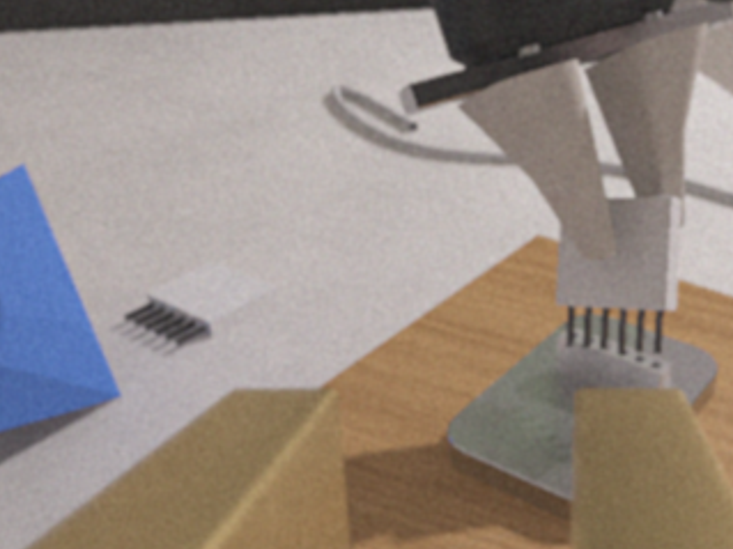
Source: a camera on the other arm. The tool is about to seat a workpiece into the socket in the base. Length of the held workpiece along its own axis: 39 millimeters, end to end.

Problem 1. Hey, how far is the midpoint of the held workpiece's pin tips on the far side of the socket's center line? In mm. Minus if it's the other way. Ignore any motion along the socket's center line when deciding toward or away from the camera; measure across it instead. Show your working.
Bottom at [612, 350], socket at [613, 348]
Gap along the axis ≈ 4.4 mm
Pushed straight in, it lands at [611, 364]
Its miss has a component of 15.2 px closer to the camera
Scale that way ≈ 2.17 px/mm
Offset = 15.2 / 2.17 = 7.0 mm
So: -7.0
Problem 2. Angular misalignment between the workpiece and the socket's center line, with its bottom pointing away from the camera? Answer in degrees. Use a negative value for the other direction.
-32
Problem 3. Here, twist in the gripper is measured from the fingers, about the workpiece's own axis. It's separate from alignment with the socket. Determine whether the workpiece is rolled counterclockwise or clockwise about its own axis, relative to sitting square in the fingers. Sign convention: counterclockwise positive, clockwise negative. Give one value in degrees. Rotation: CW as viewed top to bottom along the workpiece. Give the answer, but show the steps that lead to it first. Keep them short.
Across its bottom, its midline runs from [567, 346] to [660, 353]
Square in the fingers, that would run from [589, 347] to [638, 353]
So it's rolled about 35° counterclockwise
So: +35
